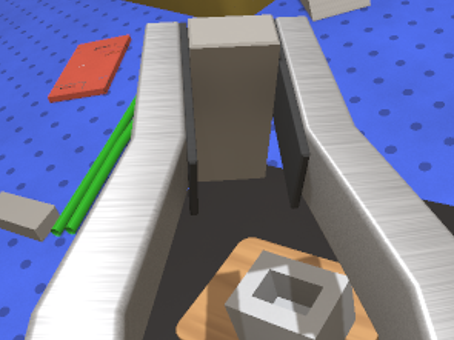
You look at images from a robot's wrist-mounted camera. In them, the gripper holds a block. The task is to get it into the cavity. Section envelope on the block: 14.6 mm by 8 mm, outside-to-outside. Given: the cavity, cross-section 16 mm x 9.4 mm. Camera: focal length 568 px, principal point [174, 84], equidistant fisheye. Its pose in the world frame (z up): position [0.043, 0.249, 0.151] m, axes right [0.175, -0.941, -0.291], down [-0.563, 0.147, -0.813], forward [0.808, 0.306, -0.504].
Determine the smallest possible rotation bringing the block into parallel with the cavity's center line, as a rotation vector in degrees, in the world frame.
[-16, 9, 0]
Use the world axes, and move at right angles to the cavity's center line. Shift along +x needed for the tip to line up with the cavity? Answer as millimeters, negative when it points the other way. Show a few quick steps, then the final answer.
Move right ≈ 4.8 mm, along [0.28, -0.96, 0.00]
Move farther from the camera ≈ -4.6 mm, along [0.96, 0.28, 0.00]
x: 4.8 × 0.28 + -4.6 × 0.96 = -3.1 mm
Final answer: -3.1
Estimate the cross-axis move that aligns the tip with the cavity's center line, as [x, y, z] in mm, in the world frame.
[-3.1, -5.9, 0.0]
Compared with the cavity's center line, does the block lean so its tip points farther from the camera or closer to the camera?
Farther
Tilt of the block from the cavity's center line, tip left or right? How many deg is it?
Left, 13°
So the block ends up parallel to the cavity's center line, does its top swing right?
No
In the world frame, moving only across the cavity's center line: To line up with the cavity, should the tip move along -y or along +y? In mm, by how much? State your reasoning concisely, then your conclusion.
Move right ≈ 4.8 mm, along [0.28, -0.96, 0.00]
Move farther from the camera ≈ -4.6 mm, along [0.96, 0.28, 0.00]
y: 4.8 × -0.96 + -4.6 × 0.28 = -5.9 mm
Final answer: -y, 5.9 mm
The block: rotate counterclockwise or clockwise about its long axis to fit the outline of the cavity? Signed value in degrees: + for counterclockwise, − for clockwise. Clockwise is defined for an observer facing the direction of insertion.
-37
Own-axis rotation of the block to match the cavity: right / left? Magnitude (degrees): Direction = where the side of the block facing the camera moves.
Left, 37°
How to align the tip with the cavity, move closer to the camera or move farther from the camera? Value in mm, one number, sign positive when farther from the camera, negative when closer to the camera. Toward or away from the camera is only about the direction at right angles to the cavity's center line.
-4.6
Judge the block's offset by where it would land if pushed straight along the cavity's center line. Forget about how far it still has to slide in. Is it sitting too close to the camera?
No
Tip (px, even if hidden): [227, 166]
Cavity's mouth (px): [287, 291]
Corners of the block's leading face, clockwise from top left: [193, 154], [258, 151], [262, 177], [195, 181]
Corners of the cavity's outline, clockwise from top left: [269, 269], [323, 286], [306, 316], [251, 296]
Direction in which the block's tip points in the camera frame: [0.04, 0.73, 0.68]
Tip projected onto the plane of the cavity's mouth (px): [265, 283]
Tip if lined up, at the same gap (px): [254, 172]
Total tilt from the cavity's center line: 18°
